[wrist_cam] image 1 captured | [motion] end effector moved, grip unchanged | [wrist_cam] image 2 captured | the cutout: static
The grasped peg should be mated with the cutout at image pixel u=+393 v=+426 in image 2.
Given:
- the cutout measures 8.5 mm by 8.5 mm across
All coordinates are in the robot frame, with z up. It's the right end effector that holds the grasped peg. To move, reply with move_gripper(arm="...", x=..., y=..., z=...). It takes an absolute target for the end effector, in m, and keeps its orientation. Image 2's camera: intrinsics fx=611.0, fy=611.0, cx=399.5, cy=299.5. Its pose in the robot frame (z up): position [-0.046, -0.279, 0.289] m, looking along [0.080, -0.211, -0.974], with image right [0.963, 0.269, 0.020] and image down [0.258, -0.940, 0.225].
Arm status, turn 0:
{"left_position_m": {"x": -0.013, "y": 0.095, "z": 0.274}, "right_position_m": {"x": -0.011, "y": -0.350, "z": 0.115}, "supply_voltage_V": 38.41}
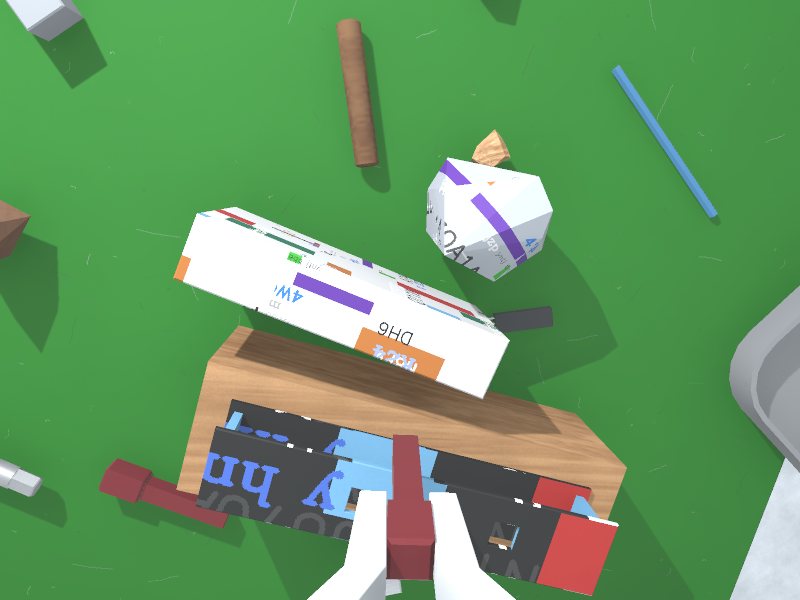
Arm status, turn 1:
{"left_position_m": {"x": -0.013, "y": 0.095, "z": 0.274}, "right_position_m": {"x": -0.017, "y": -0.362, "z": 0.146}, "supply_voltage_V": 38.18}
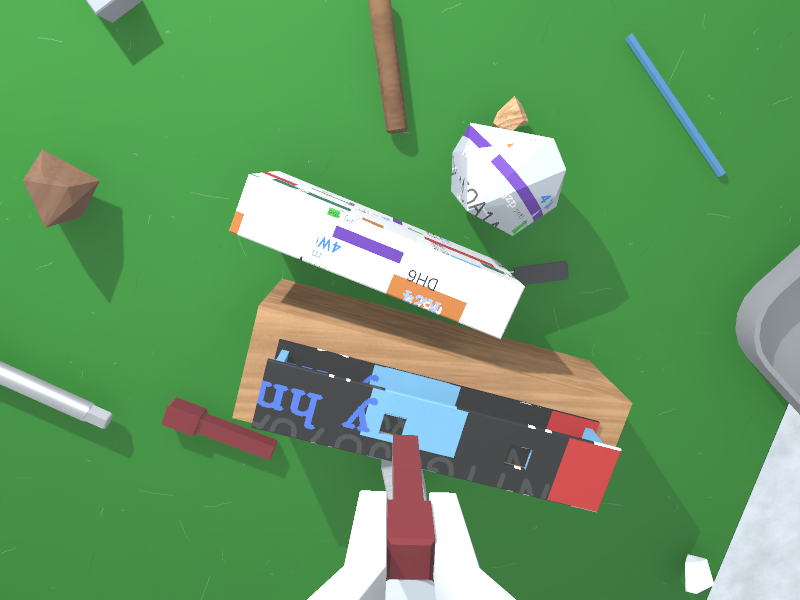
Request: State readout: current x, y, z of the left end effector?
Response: {"x": -0.013, "y": 0.095, "z": 0.274}

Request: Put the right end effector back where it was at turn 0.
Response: move_gripper(arm="right", x=-0.011, y=-0.350, z=0.115)

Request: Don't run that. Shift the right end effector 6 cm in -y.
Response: move_gripper(arm="right", x=-0.017, y=-0.422, z=0.146)
